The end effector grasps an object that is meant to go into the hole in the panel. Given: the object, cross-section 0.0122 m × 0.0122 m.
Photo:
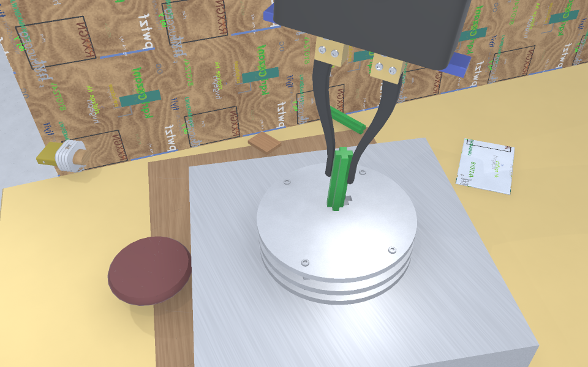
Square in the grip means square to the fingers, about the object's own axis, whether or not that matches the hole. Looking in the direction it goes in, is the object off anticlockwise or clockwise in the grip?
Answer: anticlockwise
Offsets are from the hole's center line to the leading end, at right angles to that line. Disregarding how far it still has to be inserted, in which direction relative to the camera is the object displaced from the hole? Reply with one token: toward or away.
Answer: toward
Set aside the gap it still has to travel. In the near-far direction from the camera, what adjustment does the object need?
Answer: Move it farther from the camera.
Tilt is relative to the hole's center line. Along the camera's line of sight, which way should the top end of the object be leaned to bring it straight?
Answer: Away from the camera
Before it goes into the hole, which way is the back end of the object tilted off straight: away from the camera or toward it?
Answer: The back end is tilted 3° toward the camera.
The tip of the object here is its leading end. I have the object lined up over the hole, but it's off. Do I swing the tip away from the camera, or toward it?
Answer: Toward the camera.
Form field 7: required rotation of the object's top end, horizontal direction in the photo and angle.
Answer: Left, 5°
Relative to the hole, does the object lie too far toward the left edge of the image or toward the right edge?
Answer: It lies too far toward the left edge.
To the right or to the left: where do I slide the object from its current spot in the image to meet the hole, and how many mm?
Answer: To the right, 6.1 mm
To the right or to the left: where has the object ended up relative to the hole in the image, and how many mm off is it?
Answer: To the left, 6.1 mm
